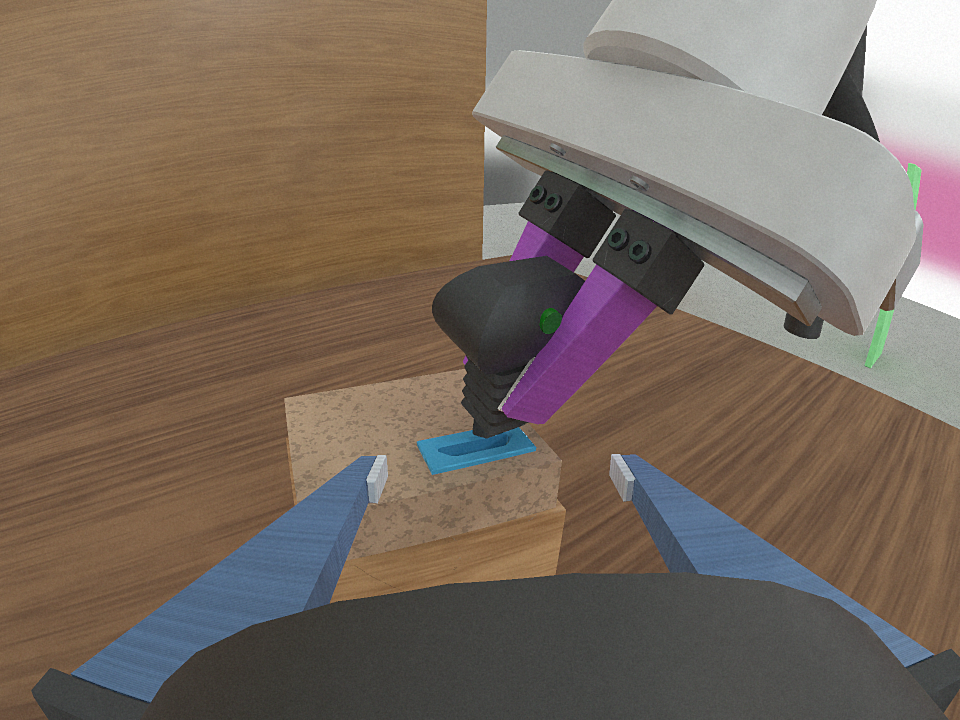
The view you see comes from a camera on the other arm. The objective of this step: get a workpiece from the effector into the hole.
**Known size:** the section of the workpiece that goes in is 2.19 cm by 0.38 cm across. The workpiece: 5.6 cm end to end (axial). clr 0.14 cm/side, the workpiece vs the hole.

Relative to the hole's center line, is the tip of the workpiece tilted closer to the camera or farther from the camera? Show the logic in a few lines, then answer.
If it were straight, the workpiece would be seen about 57° from end-on
It's seen about 49° from end-on
Its rear end leans 57 - 49 = 8° closer to the camera, so its tip points farther from the camera
Final answer: farther
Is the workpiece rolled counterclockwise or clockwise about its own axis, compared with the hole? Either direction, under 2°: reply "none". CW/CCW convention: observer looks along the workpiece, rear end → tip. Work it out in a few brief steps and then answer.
Across its tip, its midline runs from (476, 437) to (528, 419)
Matched to the hole, that would run from (474, 434) to (531, 422)
So it's rolled about 10° counterclockwise
Final answer: counterclockwise
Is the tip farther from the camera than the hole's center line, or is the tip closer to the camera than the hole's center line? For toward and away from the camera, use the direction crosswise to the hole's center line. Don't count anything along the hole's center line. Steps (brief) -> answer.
Tip at (503, 428), hole at (476, 443)
Gap along the axis ≈ 3.1 mm
Pushed straight in, it lands at (503, 436)
Its miss has a component of 8.5 px farther from the camera
Scale that way ≈ 1.73 px/mm
Offset = 8.5 / 1.73 = 4.9 mm
Final answer: farther
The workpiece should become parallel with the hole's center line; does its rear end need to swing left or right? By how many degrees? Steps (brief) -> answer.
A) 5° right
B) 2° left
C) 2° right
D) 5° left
Tip at (503, 428)
50 mm back along its center line: (525, 289)
If it were straight, that would be at (509, 279)
The difference has a component of 14.5 px right
At about 3.6 px/mm, that's 14.5 / 3.6 = 4.0 mm
Its rear end leans asin(4.0 / 50) = 5° that way, so its tip points left
Final answer: D
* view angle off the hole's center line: 55°
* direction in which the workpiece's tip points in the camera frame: [-0.09, 0.82, 0.56]
